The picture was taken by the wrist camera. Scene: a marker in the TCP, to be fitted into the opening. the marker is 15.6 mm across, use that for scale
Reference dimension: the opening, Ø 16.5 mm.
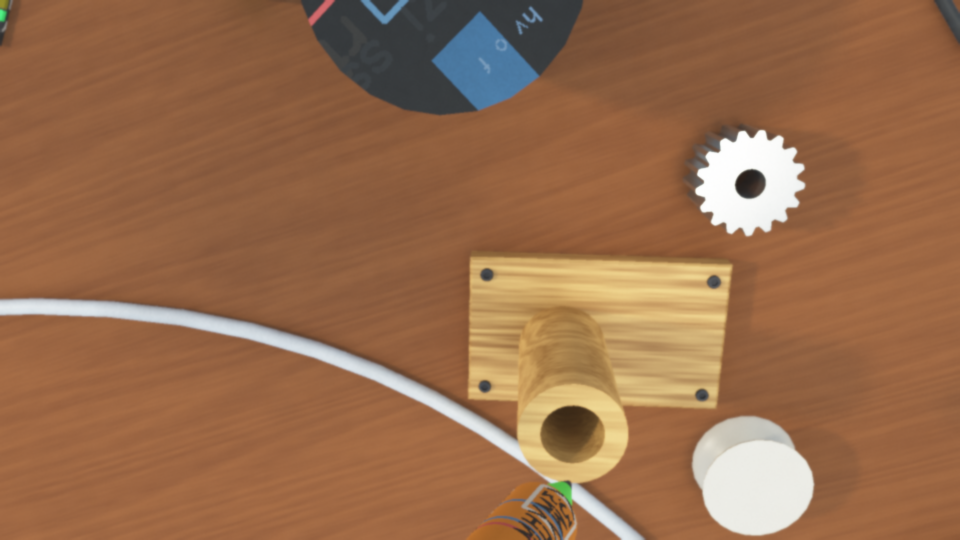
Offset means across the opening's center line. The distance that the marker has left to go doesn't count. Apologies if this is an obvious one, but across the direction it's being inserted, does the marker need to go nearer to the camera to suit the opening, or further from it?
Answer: further

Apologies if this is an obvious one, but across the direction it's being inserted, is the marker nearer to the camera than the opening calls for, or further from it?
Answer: nearer

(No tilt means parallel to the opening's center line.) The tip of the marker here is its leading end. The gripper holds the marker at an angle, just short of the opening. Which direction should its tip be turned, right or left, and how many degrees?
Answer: Left, 19.4 degrees

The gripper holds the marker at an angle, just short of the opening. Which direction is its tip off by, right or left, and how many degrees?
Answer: Right, 19.4 degrees

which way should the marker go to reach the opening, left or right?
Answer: right

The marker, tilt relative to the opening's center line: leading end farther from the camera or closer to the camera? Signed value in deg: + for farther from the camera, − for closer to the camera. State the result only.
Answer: +11.4

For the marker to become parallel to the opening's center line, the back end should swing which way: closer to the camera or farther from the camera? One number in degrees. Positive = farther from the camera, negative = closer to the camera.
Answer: +11.4
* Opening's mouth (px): (572, 434)
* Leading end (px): (568, 483)
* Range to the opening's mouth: 20.1 cm
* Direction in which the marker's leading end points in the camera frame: [0.41, -0.11, 0.90]
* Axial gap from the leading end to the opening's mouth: 24 mm
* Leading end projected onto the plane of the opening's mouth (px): (563, 431)
